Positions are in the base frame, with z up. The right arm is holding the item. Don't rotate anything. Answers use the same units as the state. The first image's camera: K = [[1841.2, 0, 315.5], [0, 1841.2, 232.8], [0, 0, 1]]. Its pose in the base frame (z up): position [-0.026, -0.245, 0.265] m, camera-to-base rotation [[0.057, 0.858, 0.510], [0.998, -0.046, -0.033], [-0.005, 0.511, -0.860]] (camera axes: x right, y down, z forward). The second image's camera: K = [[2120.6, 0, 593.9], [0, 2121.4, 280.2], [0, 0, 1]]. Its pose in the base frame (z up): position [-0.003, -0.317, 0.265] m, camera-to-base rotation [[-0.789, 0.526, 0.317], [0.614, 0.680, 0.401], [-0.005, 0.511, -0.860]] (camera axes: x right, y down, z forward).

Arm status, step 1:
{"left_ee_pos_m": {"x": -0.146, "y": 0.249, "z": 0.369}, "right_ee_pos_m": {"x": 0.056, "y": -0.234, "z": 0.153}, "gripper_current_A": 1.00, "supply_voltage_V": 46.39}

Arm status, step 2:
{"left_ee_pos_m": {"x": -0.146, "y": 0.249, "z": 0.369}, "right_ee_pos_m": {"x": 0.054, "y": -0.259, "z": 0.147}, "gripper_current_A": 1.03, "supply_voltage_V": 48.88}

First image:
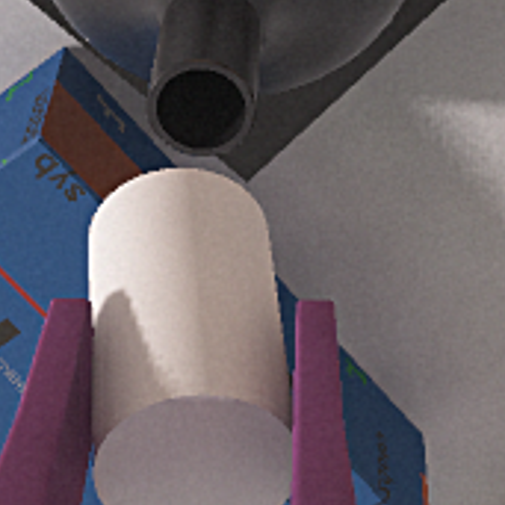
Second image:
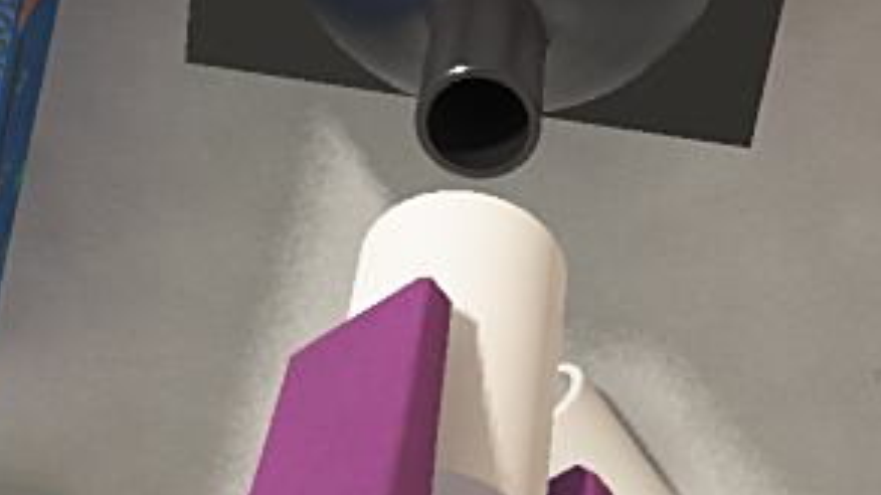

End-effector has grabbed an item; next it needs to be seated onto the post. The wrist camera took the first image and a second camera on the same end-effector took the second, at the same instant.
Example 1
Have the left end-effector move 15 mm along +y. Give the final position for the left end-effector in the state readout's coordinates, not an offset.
{"x": -0.146, "y": 0.264, "z": 0.369}
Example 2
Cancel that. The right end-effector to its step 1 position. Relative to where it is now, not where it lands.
{"x": 0.002, "y": 0.025, "z": 0.006}
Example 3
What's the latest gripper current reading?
1.03 A
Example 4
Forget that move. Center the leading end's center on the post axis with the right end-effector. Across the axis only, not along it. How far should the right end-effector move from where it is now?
{"x": 0.001, "y": 0.000, "z": 0.000}
